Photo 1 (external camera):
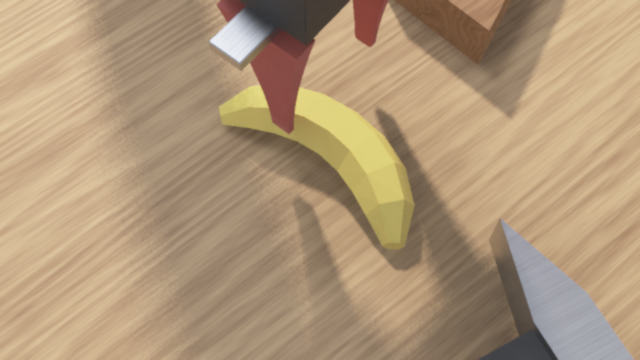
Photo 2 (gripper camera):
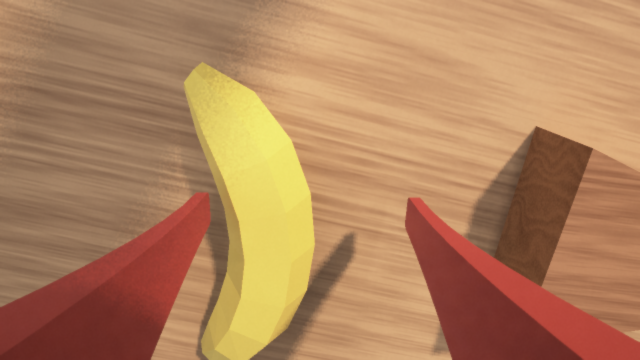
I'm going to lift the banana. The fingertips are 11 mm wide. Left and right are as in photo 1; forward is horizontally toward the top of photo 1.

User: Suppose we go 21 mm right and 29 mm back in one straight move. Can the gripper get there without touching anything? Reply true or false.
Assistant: true
